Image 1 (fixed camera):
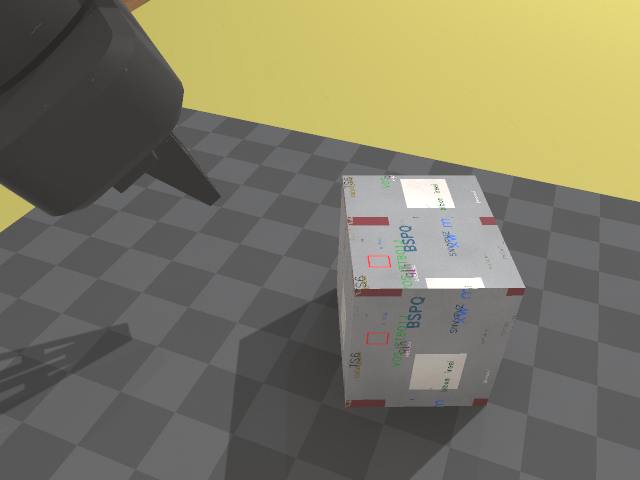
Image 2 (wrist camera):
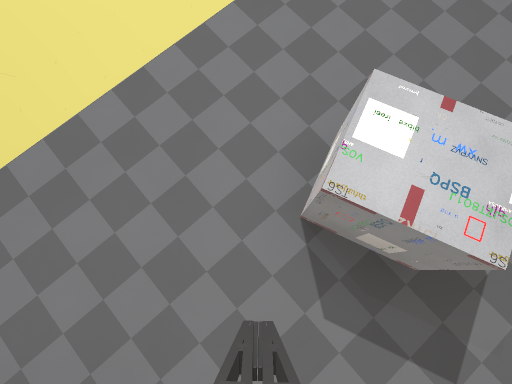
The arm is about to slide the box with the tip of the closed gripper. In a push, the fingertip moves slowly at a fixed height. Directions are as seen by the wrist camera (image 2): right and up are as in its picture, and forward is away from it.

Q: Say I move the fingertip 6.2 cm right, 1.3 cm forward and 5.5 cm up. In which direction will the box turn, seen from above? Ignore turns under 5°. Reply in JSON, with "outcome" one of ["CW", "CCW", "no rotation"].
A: {"outcome": "no rotation"}

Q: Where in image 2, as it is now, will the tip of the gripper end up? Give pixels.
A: (398, 189)

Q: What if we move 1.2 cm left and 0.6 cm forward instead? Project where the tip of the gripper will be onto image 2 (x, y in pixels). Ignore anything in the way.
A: (229, 320)
